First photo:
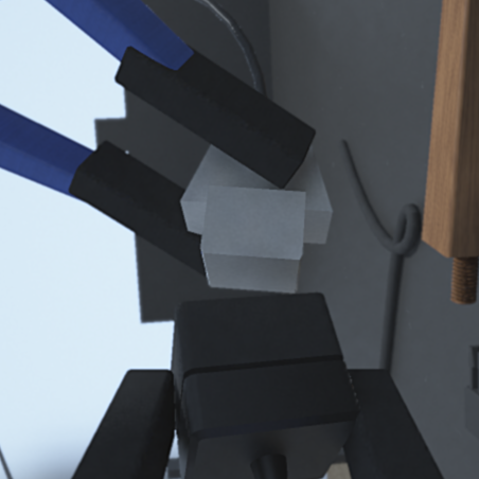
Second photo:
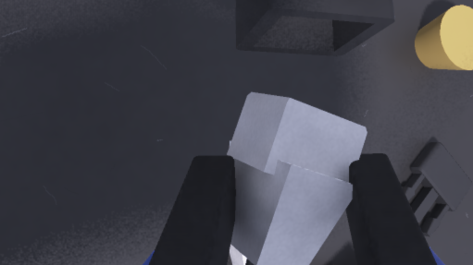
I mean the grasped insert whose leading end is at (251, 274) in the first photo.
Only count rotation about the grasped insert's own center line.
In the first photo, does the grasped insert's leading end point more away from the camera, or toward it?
Toward

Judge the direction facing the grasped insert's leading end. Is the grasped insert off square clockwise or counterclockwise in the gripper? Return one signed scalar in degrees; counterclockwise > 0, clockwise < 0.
29
